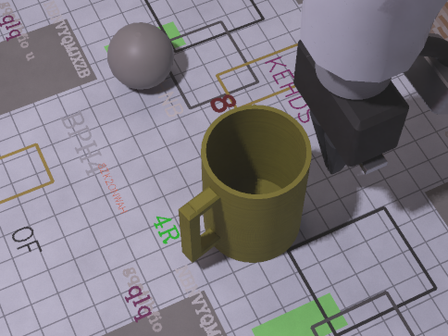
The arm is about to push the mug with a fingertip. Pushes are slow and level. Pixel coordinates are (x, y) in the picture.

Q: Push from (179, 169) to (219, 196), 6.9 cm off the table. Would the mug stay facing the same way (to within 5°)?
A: No.
